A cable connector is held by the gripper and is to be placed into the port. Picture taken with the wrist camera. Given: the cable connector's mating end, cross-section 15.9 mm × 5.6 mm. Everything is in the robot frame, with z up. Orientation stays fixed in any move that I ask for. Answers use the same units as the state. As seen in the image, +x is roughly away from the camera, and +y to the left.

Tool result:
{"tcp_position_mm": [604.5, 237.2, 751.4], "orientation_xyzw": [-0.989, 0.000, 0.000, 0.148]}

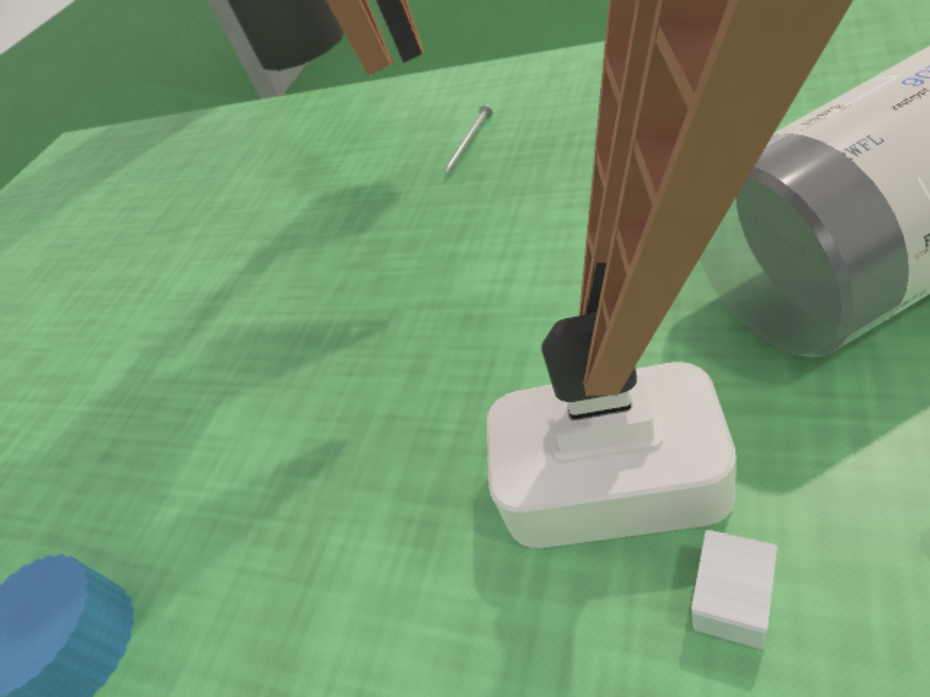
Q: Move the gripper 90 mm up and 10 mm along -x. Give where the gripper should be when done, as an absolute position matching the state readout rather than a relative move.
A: [594.5, 237.2, 841.4]
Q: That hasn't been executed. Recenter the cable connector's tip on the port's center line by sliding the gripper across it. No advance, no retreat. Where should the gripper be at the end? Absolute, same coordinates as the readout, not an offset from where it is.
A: [604.5, 237.3, 751.4]
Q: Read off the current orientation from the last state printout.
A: [-0.989, 0.000, 0.000, 0.148]
